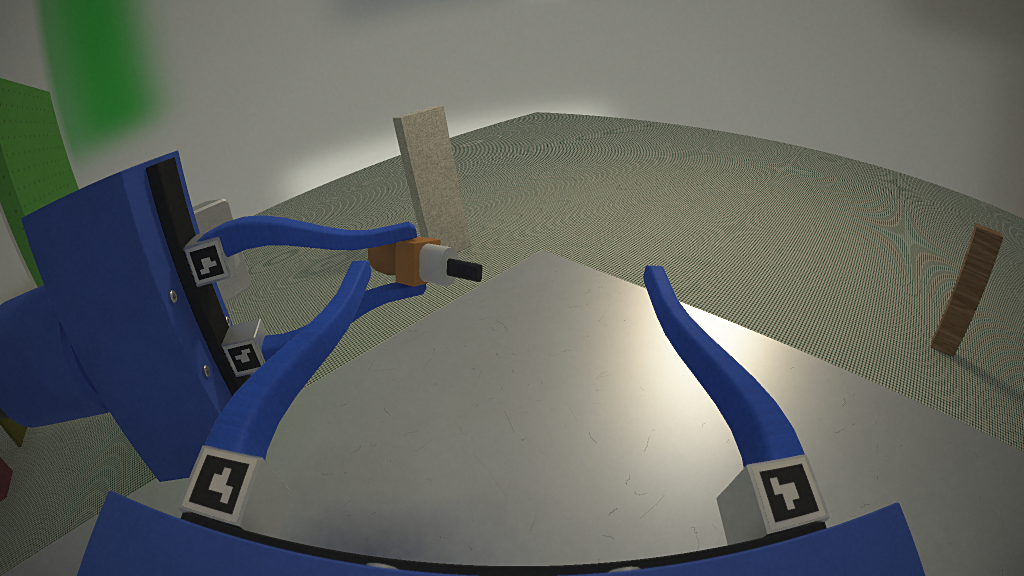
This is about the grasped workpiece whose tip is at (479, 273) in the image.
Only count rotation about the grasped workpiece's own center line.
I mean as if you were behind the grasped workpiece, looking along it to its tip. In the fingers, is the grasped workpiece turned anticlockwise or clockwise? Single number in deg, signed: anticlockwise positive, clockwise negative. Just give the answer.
15
